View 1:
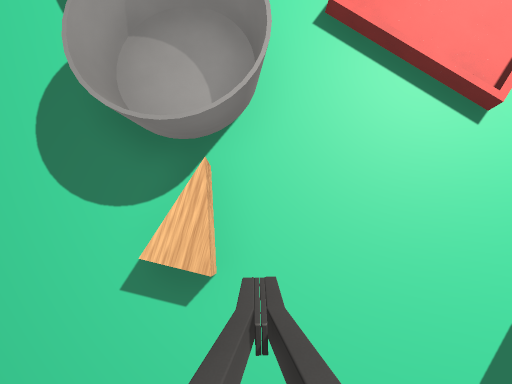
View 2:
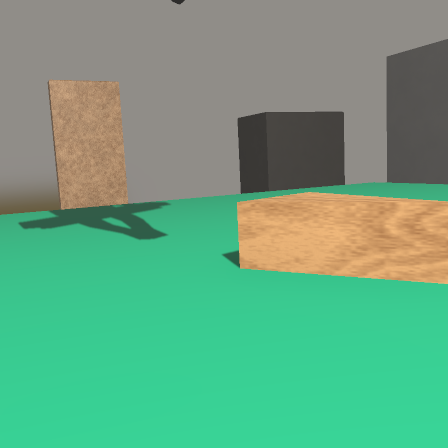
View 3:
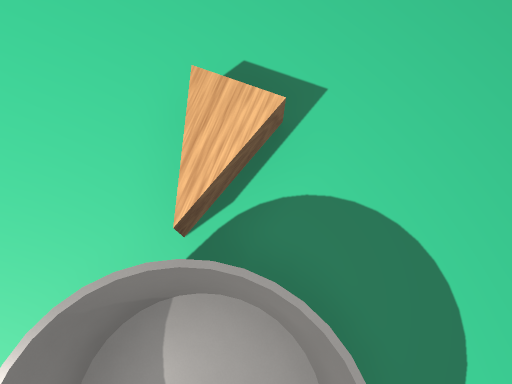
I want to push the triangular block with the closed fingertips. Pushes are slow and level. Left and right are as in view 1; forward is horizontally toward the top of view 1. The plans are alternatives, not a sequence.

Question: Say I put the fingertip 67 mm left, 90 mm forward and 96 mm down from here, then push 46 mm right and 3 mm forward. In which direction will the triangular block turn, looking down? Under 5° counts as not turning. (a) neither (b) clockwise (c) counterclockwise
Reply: b

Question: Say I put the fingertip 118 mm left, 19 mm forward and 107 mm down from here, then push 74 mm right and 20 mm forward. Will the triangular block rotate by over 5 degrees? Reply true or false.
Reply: true

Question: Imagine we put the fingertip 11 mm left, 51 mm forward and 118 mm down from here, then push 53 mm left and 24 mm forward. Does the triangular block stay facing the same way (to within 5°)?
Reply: No

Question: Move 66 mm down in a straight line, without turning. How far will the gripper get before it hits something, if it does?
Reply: All the way
